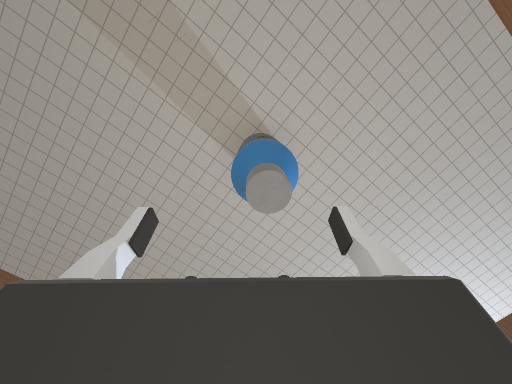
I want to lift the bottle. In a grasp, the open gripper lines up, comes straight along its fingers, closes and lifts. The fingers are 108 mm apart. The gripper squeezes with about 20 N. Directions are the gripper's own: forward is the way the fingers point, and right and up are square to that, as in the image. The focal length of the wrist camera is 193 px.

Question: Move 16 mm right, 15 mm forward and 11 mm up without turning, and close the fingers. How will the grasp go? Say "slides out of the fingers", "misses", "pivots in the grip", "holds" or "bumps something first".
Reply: holds

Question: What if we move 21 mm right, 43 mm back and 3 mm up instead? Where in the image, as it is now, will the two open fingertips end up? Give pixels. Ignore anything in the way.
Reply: (164, 280) and (406, 278)

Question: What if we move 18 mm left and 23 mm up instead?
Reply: (108, 184) and (307, 184)

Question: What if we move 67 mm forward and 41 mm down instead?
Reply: (194, 194) and (299, 193)

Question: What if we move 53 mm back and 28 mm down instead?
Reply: (134, 331) and (347, 328)

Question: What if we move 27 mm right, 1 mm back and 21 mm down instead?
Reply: (205, 235) and (360, 234)

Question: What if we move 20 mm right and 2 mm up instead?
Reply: (187, 211) and (362, 210)

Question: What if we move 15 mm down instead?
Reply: (163, 229) and (324, 228)

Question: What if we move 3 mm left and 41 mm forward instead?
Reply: (172, 175) and (310, 175)
